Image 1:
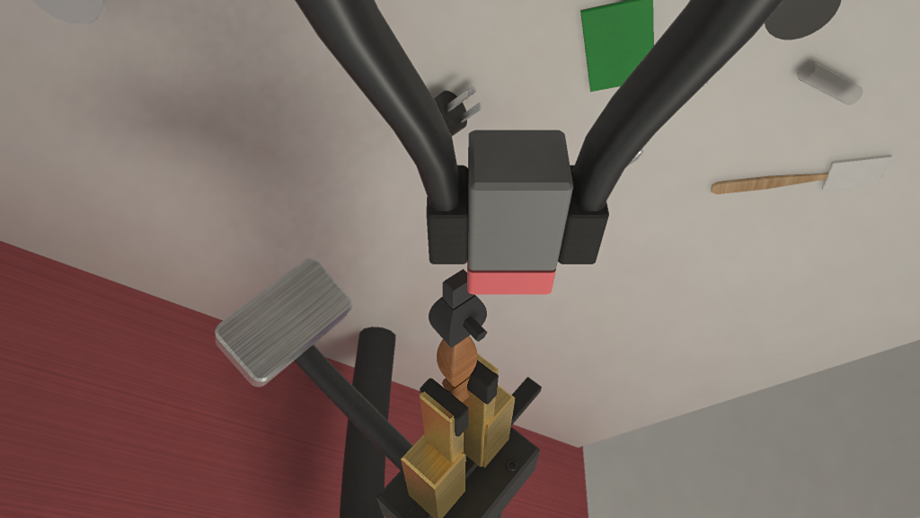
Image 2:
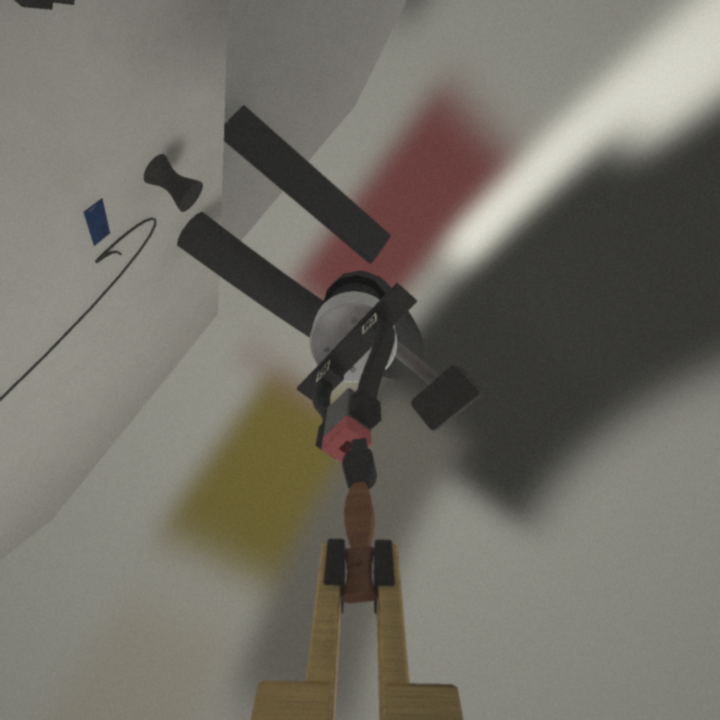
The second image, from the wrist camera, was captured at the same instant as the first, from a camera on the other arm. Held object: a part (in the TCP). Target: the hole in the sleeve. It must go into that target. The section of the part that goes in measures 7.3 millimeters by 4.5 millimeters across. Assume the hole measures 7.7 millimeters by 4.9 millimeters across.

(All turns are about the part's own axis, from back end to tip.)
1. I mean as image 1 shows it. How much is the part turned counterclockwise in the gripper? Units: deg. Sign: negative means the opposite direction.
-11
